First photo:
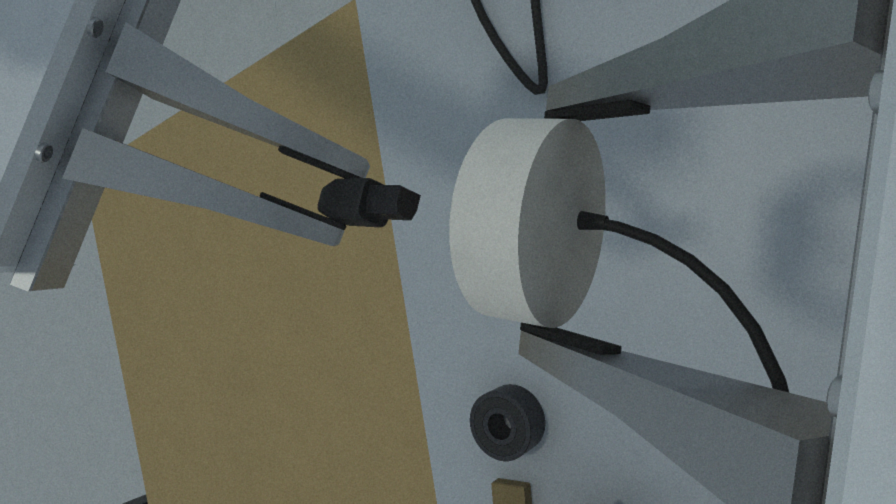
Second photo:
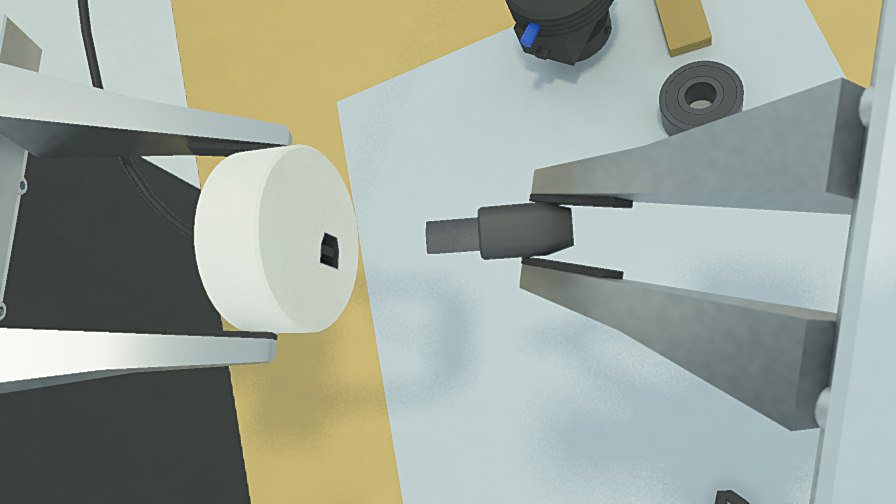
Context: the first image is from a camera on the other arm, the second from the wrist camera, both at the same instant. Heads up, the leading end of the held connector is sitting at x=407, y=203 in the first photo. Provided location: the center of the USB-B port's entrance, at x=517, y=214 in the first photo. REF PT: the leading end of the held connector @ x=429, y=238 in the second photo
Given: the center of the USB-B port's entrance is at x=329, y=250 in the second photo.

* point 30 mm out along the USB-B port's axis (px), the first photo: x=416, y=205
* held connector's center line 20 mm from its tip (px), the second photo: x=518, y=231
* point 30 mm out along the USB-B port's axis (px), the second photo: x=442, y=242
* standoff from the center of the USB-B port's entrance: 28.8 mm
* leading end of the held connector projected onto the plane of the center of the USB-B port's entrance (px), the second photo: x=318, y=246
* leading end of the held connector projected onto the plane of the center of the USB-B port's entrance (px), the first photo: x=507, y=212
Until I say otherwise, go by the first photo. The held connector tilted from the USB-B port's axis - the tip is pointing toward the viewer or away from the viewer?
toward
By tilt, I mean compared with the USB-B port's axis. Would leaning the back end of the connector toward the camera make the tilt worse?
No
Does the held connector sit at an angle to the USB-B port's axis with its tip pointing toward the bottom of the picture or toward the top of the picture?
up
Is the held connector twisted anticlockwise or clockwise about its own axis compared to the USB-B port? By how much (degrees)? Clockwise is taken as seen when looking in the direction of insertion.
anticlockwise, 13°
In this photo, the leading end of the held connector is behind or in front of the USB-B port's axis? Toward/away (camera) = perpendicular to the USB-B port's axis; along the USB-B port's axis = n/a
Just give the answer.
in front
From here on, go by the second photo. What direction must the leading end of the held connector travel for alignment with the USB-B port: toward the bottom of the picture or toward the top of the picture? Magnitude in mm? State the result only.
down, 1.3 mm
